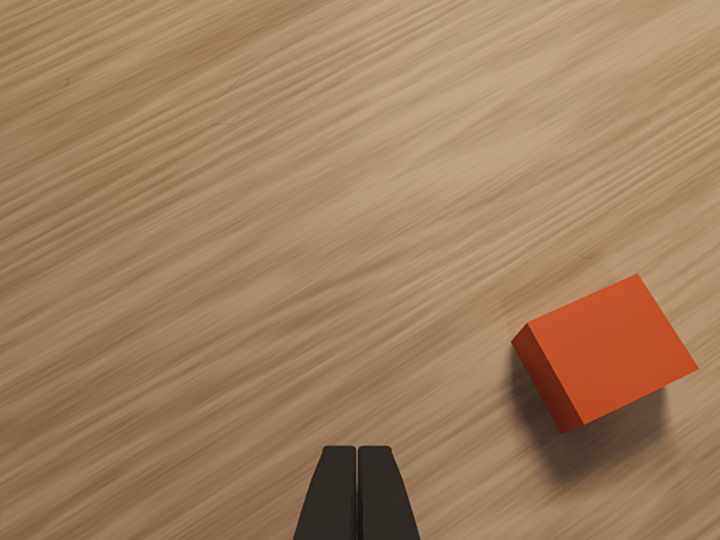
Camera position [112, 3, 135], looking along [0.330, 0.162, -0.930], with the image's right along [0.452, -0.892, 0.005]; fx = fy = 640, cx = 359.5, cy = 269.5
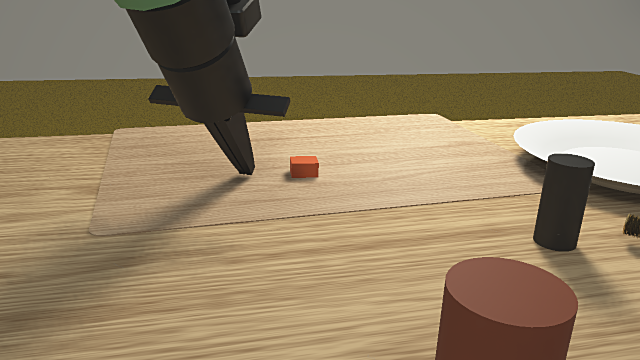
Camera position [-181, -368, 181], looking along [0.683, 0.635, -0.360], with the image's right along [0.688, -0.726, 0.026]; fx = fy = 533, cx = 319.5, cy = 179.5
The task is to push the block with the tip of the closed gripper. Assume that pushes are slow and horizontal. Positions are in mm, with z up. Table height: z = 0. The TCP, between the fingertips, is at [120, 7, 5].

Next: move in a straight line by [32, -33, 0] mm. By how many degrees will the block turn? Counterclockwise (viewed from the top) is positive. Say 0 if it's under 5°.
20

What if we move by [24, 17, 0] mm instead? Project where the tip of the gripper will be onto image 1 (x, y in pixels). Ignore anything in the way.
[339, 325]

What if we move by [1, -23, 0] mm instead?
[469, 525]

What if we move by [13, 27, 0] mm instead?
[270, 349]

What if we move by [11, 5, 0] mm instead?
[360, 408]

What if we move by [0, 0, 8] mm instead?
[357, 467]
